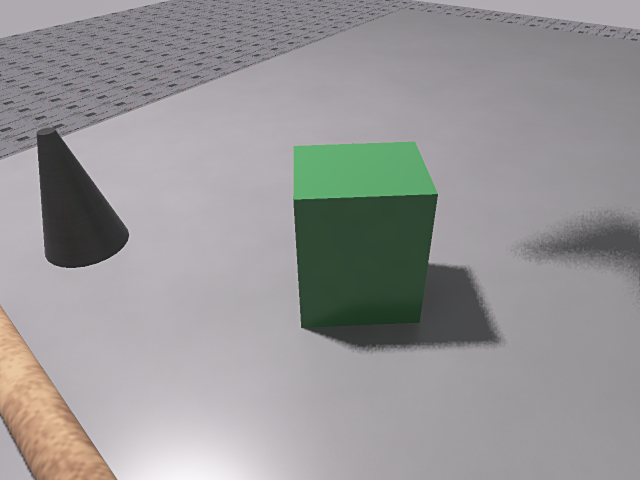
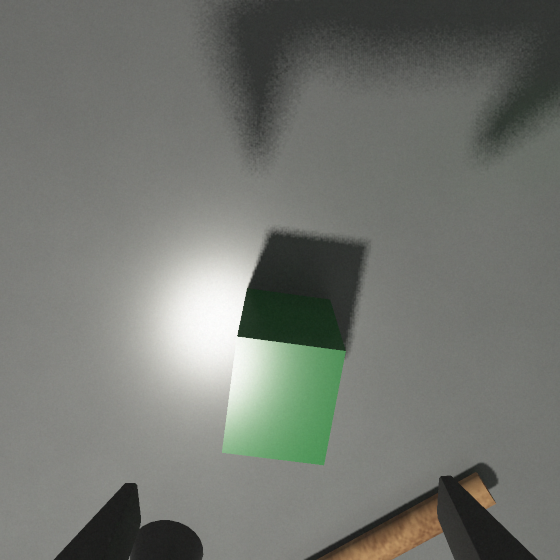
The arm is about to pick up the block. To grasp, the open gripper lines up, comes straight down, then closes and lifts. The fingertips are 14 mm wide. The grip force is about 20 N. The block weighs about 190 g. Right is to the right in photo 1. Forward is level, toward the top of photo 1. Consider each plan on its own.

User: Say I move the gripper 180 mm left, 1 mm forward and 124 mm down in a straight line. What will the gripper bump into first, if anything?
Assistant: The plastic cone

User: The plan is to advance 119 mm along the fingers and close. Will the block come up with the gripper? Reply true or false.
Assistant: true

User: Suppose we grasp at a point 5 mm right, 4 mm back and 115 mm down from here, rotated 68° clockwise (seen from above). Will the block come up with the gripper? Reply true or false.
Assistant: false

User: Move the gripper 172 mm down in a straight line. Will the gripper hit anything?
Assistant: Yes

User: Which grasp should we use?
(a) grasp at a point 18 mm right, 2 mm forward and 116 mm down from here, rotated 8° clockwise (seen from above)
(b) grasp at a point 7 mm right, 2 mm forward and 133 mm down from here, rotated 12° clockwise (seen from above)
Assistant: (b)

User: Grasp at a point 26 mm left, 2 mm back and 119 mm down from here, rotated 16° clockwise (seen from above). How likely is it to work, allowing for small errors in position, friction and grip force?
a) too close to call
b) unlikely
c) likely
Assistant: c

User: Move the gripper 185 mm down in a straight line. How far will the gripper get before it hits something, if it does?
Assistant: About 161 mm

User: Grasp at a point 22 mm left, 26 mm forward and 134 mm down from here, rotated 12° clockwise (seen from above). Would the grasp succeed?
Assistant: No

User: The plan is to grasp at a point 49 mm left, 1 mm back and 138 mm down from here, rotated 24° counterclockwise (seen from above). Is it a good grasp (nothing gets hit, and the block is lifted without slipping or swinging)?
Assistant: No

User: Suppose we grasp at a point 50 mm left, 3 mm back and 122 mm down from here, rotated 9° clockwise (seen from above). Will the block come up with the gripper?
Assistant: Yes

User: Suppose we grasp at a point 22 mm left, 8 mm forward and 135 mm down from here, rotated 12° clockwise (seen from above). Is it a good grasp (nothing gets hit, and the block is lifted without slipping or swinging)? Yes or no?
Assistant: Yes

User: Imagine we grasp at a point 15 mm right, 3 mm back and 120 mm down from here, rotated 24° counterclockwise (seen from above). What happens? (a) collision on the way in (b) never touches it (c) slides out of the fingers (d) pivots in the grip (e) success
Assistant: c

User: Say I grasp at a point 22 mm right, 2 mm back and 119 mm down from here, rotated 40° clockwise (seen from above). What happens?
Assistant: It slips out as the fingers close.

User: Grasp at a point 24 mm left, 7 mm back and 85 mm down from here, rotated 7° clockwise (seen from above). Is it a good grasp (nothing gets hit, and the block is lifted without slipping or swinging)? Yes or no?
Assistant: No
